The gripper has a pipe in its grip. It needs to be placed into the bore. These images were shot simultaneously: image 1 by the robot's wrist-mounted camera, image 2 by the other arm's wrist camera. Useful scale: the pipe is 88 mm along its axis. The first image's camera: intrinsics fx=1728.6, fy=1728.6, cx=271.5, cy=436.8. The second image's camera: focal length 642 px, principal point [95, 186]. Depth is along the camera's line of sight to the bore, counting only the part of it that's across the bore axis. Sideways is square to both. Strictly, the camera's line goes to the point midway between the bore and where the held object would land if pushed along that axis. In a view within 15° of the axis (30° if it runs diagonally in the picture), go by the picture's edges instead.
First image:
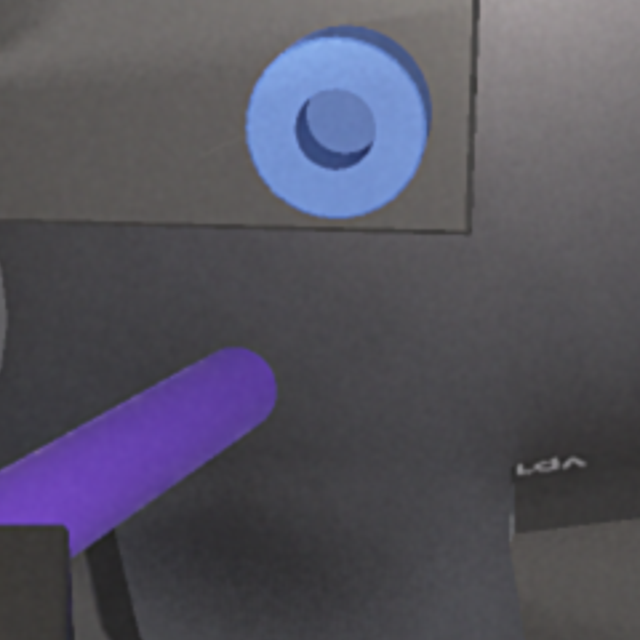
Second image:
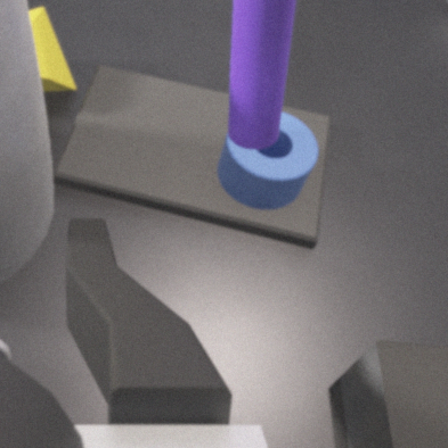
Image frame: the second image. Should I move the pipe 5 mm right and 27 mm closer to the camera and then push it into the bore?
Not yet. That move goes the wrong way. Tilt the pipe's rear end 11° right and 4° closer to the camera, pivoting on its leading end. Shift the pipe 5 mm right and 27 mm farther from the camera. Then push it straight in.
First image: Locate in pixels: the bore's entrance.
[335, 129]
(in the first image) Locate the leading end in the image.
[236, 388]
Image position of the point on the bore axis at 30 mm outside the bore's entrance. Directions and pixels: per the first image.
[308, 172]
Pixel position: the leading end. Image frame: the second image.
[253, 132]
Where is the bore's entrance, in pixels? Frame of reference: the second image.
[272, 142]
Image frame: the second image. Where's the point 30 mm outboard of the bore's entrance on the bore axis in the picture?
[306, 57]
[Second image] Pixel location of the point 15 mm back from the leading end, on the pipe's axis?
[258, 72]
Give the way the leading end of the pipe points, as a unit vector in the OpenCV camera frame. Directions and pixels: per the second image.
[0.12, 0.67, 0.73]
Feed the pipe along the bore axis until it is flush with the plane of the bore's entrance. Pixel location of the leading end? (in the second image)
[223, 214]
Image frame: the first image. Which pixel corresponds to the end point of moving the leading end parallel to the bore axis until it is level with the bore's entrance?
[272, 319]
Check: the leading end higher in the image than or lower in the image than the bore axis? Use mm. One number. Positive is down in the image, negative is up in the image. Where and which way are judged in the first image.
26
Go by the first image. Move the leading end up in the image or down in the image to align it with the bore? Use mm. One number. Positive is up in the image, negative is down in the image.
26
